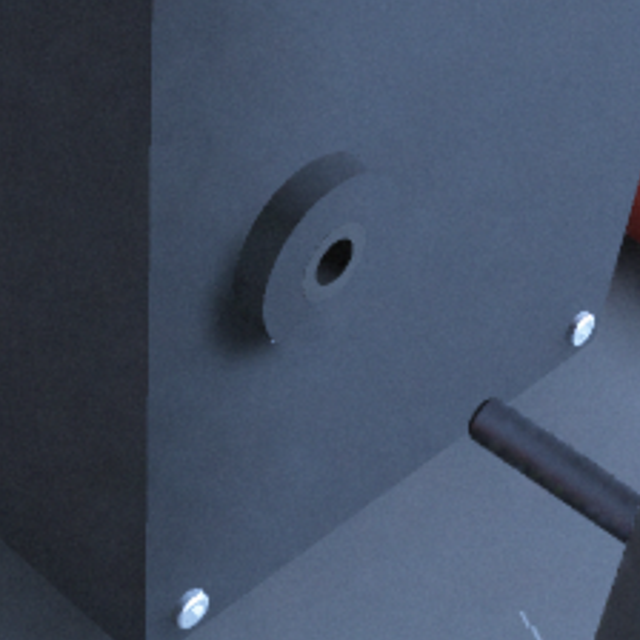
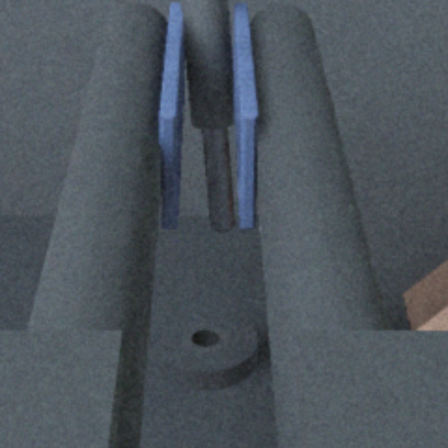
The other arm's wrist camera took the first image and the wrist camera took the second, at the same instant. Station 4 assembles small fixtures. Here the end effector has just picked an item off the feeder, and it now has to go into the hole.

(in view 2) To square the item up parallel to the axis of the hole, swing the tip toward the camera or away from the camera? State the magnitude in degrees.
3 degrees away
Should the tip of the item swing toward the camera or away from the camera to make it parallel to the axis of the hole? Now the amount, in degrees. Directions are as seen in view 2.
3 degrees away
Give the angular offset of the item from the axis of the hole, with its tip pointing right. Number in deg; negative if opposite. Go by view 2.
+5
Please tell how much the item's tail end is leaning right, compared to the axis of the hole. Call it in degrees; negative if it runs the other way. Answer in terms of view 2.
-5
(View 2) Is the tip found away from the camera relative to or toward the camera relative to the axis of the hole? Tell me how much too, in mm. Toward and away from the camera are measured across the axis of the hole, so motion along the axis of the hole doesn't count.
2.0 mm away
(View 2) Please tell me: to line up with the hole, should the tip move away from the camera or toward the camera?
Toward
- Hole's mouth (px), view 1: [334, 261]
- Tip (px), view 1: [478, 414]
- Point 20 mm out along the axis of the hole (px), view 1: [512, 385]
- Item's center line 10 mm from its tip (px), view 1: [579, 482]
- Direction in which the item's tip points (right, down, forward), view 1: [-0.76, -0.56, 0.33]
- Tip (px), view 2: [223, 228]
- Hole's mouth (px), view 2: [205, 338]
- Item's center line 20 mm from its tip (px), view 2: [213, 109]
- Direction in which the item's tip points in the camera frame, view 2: [0.08, 0.94, 0.32]
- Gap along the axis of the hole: 19.2 mm
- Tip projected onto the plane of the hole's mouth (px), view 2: [222, 330]
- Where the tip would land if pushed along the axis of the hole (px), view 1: [309, 293]
